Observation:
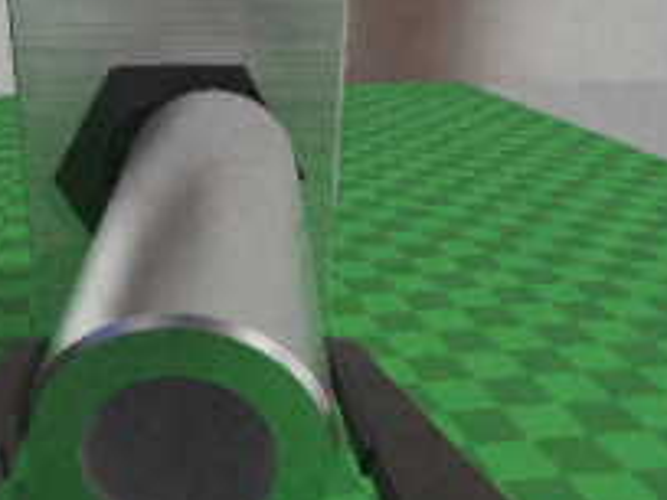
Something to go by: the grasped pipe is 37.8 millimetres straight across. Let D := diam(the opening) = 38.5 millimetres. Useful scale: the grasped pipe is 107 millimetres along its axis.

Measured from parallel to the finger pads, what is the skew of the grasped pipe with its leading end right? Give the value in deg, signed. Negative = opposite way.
4
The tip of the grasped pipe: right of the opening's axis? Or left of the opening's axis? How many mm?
right, 7.7 mm
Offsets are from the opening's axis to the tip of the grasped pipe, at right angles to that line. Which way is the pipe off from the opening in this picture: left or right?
right
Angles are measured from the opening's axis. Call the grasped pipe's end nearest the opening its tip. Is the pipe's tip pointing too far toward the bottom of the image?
No
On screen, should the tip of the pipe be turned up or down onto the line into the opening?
down
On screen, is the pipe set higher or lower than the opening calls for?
higher
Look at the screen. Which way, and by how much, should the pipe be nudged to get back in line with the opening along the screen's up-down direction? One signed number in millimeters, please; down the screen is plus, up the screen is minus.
+4.7 mm
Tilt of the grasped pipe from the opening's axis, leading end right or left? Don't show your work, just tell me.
right
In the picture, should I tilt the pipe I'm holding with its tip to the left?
Yes
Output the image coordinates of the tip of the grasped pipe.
x=212, y=173
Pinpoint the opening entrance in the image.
x=178, y=178
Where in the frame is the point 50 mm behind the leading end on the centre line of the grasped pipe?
x=201, y=262
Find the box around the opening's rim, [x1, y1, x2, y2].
[100, 99, 257, 251]
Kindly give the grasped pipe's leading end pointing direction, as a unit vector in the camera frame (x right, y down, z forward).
[0.06, -0.45, 0.89]
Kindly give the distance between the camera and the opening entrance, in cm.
21.2 cm
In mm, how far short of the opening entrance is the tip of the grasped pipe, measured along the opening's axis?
Hard to tell at this size: roughly 0 to 17 mm. A closer look would help.
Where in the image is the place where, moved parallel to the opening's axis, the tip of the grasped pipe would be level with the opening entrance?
x=210, y=159
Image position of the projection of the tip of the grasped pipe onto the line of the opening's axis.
x=178, y=193
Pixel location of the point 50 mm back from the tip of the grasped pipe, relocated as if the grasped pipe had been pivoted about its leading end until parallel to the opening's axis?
x=219, y=248
